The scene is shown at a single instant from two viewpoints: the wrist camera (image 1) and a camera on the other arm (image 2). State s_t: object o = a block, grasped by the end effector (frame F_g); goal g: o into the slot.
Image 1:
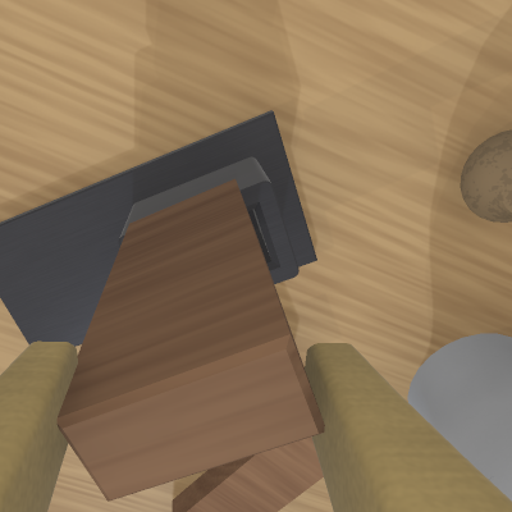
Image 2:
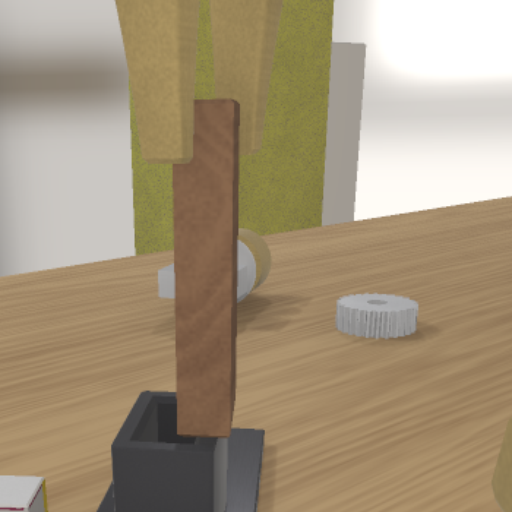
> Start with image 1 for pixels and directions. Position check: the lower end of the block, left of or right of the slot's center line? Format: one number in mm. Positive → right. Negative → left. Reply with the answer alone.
-4.2
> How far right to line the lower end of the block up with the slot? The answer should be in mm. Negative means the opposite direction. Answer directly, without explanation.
4.2
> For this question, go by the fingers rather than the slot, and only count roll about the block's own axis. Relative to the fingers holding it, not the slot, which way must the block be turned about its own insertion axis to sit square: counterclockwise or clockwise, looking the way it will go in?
Clockwise
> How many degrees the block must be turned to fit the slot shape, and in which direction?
1.5° clockwise
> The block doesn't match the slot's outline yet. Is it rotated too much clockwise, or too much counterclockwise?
It's rotated too much counterclockwise.
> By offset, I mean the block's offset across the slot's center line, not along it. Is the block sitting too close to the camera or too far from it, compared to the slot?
Too close
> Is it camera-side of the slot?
Yes.
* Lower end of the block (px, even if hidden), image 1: (192, 225)
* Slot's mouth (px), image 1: (209, 257)
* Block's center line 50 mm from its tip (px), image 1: (191, 310)
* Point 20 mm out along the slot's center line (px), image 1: (212, 287)
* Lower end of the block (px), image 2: (208, 417)
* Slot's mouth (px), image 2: (173, 418)
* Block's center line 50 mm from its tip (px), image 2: (208, 235)
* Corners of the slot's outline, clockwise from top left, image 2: (156, 397), (206, 400), (193, 441), (136, 438)
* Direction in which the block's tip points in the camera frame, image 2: [0.03, 0.93, 0.36]
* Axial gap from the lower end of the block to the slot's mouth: 0.2 mm
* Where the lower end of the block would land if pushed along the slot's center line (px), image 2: (208, 418)
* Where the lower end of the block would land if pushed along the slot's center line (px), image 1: (192, 225)
